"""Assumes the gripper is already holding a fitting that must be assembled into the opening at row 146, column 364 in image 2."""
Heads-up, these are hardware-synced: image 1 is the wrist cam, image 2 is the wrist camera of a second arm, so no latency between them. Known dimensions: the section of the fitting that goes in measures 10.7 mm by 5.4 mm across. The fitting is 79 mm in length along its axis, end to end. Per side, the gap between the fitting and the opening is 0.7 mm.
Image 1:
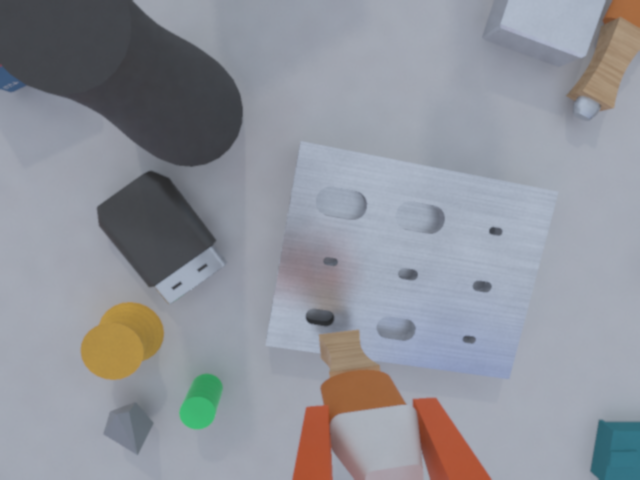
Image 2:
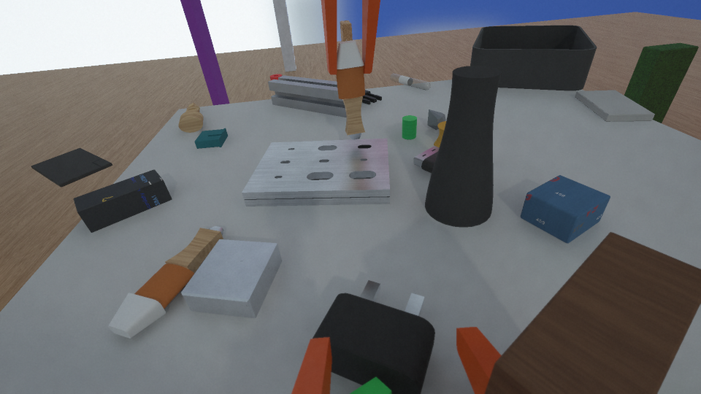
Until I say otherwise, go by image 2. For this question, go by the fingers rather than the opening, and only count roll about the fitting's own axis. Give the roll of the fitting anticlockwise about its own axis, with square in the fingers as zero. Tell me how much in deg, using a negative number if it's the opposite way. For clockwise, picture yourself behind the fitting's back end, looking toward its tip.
0
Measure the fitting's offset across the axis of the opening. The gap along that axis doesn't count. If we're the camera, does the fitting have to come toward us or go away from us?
toward us
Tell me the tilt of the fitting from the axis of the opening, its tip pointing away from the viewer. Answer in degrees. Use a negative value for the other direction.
+1
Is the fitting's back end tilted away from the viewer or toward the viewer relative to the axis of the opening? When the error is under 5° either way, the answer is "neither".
neither
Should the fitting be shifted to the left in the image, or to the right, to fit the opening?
It should be shifted to the right.
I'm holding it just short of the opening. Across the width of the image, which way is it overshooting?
To the left.
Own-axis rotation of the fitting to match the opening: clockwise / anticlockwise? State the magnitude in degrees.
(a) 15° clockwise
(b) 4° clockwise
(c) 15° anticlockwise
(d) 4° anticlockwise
a
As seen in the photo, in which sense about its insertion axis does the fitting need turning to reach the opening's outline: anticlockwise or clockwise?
clockwise
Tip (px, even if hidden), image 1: (337, 337)
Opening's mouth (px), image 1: (320, 317)
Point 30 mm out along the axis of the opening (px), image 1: (327, 348)
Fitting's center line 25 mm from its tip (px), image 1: (348, 365)
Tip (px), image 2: (355, 138)
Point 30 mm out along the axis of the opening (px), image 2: (362, 113)
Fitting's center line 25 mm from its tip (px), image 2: (353, 111)
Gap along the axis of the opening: 6 mm
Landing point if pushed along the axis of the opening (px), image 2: (356, 144)
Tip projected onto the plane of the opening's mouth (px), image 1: (335, 332)
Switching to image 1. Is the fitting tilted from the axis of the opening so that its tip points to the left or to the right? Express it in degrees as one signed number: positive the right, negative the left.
-1
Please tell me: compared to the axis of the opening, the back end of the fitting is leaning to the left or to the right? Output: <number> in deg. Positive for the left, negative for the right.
-1
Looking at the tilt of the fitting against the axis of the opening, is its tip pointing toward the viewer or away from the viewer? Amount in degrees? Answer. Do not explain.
1° away
